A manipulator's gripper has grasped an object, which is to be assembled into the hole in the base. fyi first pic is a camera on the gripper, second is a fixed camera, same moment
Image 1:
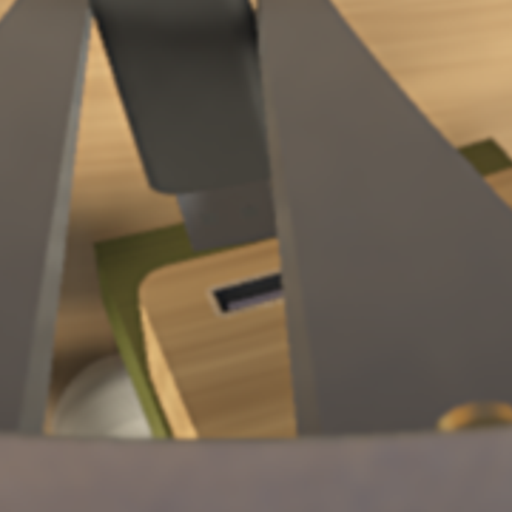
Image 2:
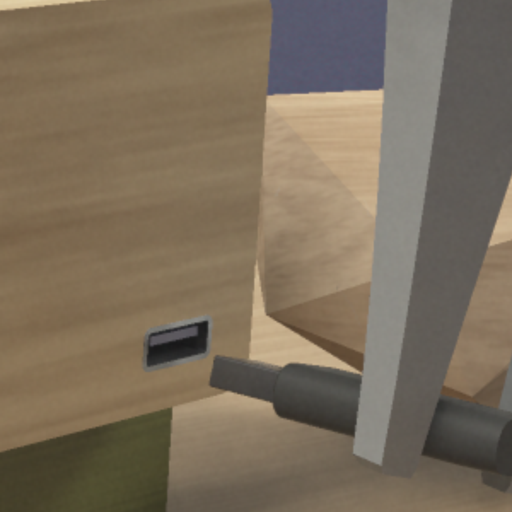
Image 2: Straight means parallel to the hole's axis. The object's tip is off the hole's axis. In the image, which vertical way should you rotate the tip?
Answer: Up

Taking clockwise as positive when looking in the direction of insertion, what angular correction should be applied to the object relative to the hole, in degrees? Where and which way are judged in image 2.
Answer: -16.2°

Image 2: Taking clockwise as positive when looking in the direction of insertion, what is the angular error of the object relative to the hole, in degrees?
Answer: 16.2°

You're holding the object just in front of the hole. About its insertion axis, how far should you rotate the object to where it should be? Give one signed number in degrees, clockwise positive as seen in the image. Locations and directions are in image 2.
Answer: -16.2°

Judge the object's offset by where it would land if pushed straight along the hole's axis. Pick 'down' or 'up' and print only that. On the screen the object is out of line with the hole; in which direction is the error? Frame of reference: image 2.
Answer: down

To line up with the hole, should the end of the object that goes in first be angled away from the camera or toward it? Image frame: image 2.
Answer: away

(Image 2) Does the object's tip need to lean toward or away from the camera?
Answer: It needs to lean away from the camera.

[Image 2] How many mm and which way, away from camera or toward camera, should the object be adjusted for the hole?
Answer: 3 mm toward the camera.
